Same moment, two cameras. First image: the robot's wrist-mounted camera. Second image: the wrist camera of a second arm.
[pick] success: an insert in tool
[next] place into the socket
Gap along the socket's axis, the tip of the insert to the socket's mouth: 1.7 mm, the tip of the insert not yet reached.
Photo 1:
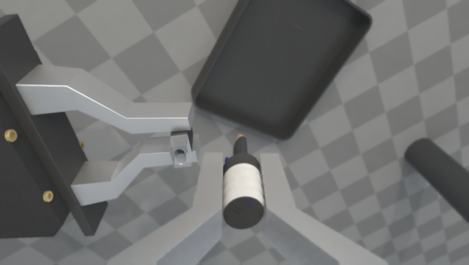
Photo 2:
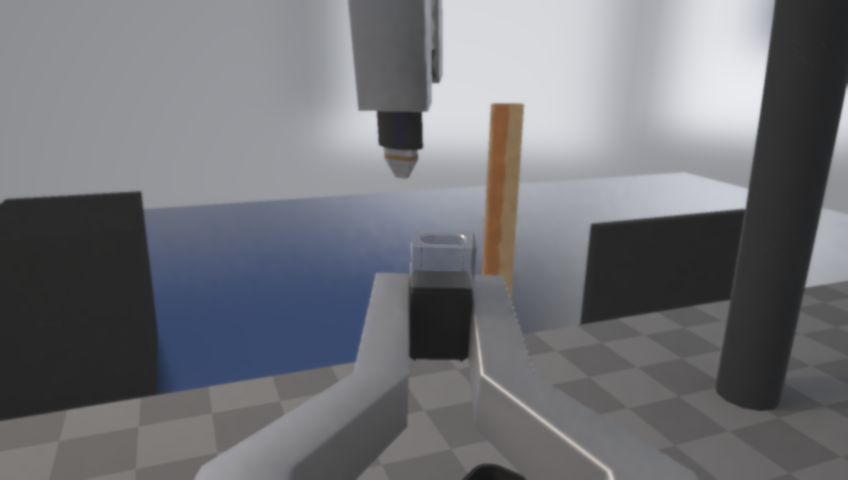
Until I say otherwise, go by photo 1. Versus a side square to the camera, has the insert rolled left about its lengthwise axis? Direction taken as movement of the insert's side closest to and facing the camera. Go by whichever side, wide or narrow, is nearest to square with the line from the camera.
no
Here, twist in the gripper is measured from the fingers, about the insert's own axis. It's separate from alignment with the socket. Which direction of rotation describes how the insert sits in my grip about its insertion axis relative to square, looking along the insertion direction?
Clockwise
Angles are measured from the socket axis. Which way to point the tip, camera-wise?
Toward the camera.
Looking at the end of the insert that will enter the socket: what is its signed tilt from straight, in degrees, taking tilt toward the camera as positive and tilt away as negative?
-3°
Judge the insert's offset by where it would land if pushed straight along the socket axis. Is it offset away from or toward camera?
Toward
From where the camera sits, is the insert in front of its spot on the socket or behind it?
in front
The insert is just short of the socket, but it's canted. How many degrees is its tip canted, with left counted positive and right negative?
-3°
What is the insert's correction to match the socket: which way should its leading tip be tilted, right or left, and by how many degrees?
Left, 3 degrees
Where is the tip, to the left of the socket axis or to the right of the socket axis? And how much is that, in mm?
right, 23.3 mm
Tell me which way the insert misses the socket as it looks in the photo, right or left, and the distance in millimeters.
Right, 23.3 millimeters
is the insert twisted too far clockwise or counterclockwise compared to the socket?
clockwise
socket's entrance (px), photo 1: (180, 157)
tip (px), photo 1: (239, 136)
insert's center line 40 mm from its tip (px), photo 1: (243, 212)
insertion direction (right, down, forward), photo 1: [-0.07, -0.58, 0.81]
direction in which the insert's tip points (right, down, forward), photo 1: [-0.02, -0.54, 0.84]
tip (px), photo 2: (401, 176)
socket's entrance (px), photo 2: (443, 238)
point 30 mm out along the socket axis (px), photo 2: (452, 59)
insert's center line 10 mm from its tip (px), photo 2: (399, 130)
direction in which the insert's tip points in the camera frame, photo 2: [0.02, 0.87, 0.48]
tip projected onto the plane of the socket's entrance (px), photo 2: (401, 184)
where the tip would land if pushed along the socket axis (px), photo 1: (238, 134)
